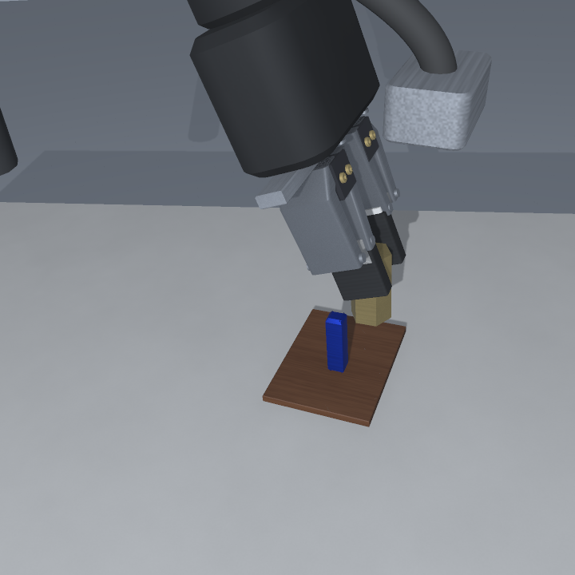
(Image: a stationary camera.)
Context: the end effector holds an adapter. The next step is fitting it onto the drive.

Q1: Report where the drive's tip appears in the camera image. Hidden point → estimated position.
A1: (336, 315)
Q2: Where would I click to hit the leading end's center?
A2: (371, 314)
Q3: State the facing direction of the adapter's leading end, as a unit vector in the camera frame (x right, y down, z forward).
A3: [0.09, 0.83, 0.56]
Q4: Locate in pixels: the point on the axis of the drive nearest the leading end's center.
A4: (336, 314)
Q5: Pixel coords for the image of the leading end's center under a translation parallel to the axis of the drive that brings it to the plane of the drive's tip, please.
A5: (371, 315)
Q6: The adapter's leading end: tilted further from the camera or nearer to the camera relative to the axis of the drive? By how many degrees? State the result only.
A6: 2° nearer
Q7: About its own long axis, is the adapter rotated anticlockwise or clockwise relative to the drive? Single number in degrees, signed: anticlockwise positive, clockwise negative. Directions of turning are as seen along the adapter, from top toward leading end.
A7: 0
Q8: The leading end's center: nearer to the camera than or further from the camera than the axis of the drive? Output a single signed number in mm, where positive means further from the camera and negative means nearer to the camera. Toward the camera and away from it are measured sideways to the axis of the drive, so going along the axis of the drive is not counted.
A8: -0.3
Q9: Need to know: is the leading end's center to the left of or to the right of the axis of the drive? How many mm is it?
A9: 18.7 mm right
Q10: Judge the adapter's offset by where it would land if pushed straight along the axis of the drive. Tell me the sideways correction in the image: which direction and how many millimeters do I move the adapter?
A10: Left, 18.7 mm
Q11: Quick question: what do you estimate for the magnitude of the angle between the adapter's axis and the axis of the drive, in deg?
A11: 3
